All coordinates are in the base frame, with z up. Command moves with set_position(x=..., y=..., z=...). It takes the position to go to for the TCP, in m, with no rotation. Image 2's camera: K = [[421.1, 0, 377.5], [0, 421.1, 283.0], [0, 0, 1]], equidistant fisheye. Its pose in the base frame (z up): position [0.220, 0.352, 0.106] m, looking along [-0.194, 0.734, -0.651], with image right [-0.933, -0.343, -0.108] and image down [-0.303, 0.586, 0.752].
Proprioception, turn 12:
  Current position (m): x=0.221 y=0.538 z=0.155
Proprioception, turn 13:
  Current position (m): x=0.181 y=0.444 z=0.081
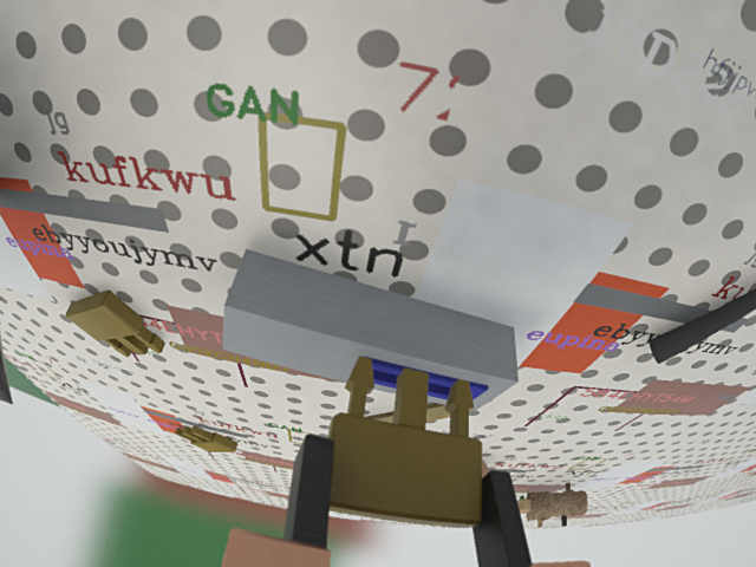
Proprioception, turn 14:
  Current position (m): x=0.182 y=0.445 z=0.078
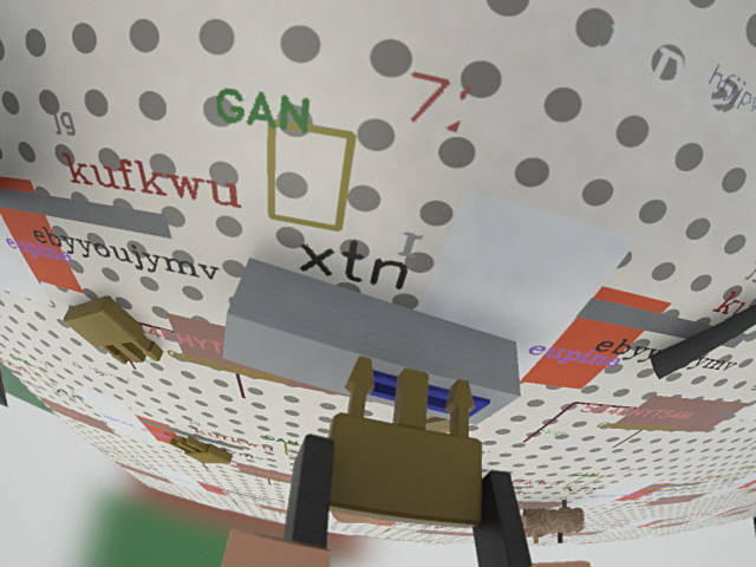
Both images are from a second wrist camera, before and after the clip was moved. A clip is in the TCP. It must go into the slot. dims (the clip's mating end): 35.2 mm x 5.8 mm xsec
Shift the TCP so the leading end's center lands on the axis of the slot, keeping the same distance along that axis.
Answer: set_position(x=0.171, y=0.463, z=0.078)

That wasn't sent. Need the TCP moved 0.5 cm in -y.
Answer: set_position(x=0.182, y=0.440, z=0.078)
